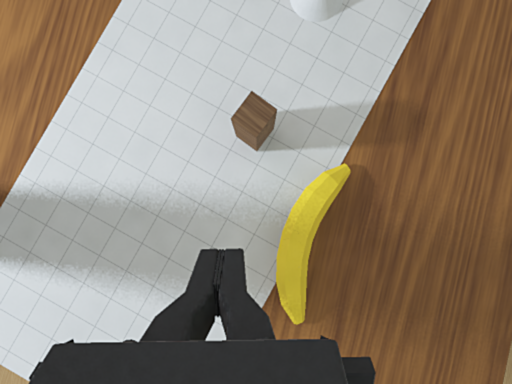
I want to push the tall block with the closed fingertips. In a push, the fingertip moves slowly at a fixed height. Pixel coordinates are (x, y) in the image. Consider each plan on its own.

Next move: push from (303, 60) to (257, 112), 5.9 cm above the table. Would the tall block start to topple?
Yes.

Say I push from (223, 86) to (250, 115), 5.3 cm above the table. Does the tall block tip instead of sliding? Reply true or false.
true
